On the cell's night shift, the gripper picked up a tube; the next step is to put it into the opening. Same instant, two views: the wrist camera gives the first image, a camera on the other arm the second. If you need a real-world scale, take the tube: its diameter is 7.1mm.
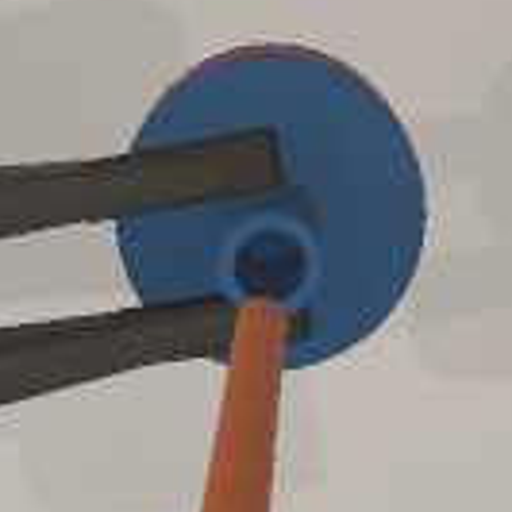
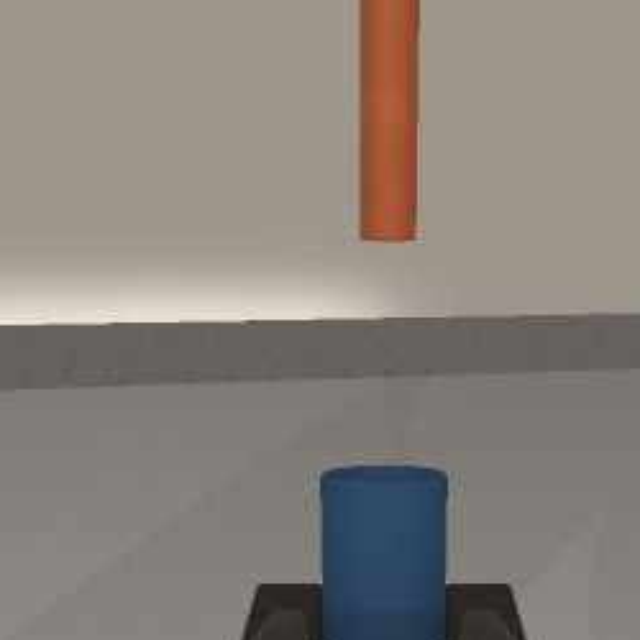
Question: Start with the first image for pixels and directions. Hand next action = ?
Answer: Tilt the tube's rear end 2 degrees to the right, pivoting on its tip. Then slide it straight in.
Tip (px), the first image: (261, 321)
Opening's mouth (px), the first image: (270, 266)
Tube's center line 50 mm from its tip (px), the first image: (244, 445)
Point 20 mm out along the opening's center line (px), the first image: (270, 299)
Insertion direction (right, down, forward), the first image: [0.04, -0.45, 0.89]
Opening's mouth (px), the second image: (384, 473)
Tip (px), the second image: (388, 240)
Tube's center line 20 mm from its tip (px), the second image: (389, 61)
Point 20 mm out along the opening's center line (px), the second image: (384, 318)
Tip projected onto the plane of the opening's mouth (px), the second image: (387, 474)
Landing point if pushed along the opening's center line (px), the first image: (262, 271)
